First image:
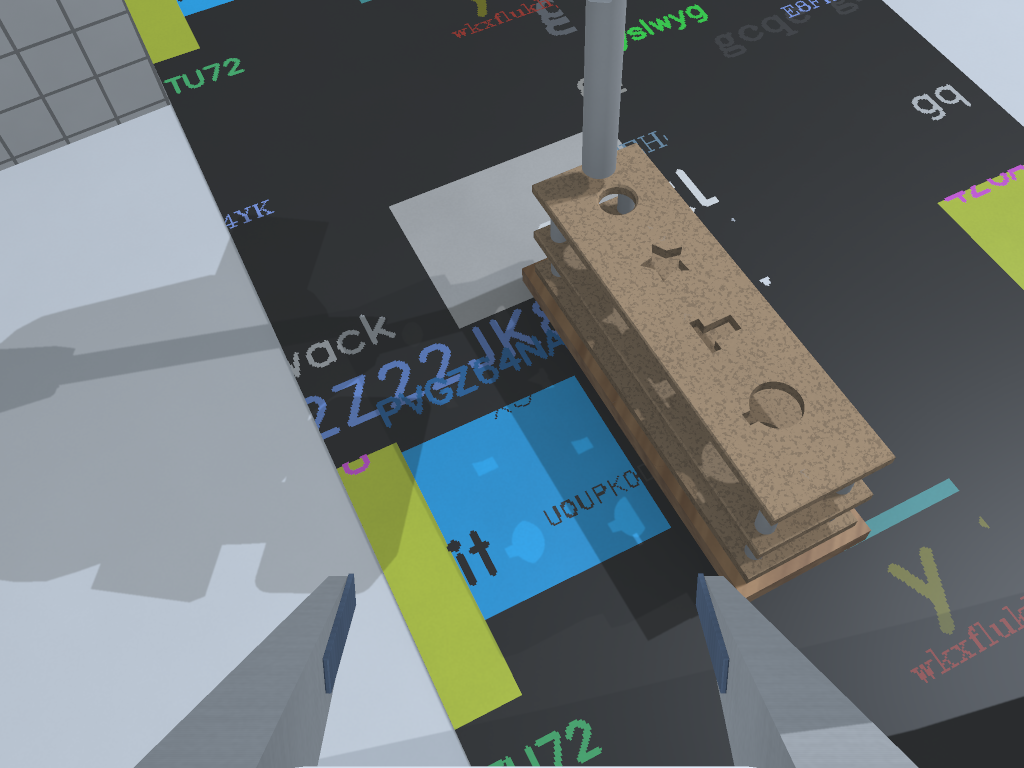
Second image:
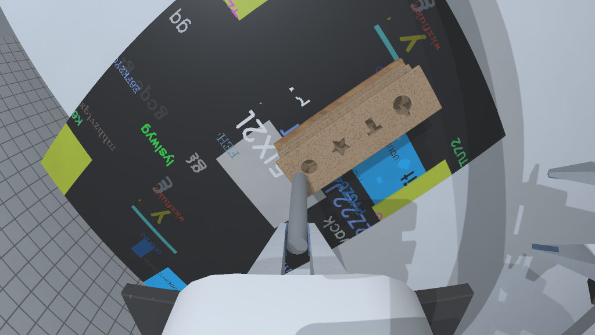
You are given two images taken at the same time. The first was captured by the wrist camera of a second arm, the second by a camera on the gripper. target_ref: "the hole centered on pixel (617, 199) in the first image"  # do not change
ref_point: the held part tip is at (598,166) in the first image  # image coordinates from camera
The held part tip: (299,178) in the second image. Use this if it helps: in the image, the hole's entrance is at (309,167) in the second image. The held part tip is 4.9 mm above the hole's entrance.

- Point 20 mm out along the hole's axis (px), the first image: (621,143)
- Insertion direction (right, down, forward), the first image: [0.03, 0.53, 0.84]
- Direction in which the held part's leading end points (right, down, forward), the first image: [0.03, 0.55, 0.83]
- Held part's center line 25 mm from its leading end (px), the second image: (298,196)
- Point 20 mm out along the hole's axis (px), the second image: (310,180)
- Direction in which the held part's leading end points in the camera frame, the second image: [0.02, -0.36, 0.93]
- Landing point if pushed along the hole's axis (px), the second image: (299,175)
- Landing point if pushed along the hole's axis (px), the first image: (598,179)

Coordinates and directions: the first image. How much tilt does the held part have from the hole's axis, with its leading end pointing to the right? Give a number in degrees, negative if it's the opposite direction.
0

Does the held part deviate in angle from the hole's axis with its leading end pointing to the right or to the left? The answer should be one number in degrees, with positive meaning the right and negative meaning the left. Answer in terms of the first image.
0

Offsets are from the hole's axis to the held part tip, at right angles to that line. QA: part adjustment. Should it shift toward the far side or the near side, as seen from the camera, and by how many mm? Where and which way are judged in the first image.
Near side, 7 mm

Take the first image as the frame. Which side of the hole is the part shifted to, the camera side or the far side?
The far side, 7 mm.

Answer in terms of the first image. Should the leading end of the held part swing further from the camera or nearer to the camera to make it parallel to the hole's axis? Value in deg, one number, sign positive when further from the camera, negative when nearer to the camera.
1

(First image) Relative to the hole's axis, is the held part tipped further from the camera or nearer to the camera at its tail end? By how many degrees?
Further, 1°
